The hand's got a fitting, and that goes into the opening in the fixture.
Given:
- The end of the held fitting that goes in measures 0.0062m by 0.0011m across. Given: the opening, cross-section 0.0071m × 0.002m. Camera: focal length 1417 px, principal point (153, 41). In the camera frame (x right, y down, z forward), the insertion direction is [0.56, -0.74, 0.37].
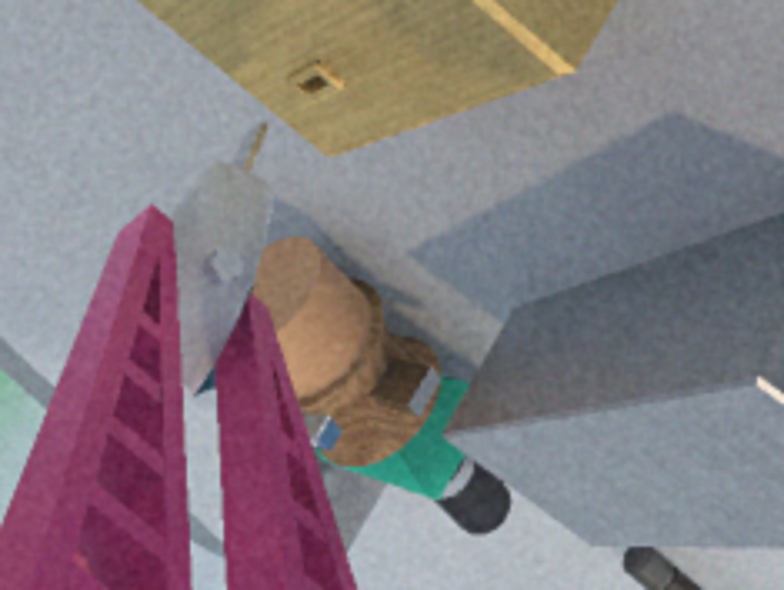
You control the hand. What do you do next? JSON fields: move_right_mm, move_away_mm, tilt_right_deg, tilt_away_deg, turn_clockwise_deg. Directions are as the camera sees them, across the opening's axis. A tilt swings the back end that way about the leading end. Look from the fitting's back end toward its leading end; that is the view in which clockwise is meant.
{"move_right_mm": 2.7, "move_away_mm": -4.6, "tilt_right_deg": -11, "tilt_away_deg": 4, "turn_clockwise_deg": 2}
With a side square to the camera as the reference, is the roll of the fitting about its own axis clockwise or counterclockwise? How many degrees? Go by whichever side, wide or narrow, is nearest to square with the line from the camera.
Hard to tell from this view: somewhere between 31.0° clockwise and 2.0° counterclockwise. A closer look or another angle would help.
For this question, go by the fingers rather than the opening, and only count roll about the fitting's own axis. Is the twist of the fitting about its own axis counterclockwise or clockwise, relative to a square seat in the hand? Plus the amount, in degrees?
Hard to tell from this view: probably between 15.0° clockwise and 18.0° counterclockwise. I'd look again from closer, or from another side.
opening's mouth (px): (312, 85)
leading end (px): (256, 129)
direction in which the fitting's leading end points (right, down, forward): [0.38, -0.81, 0.45]
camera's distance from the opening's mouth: 18.4 cm
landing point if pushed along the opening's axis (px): (286, 85)
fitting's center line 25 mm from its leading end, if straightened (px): (149, 284)
